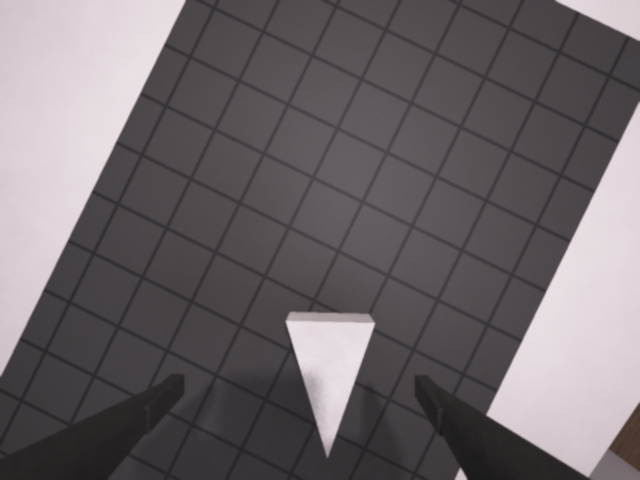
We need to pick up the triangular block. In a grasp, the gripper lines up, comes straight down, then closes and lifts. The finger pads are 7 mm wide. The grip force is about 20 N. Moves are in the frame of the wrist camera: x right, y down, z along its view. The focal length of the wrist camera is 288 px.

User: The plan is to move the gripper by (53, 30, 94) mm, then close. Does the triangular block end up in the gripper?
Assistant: No.
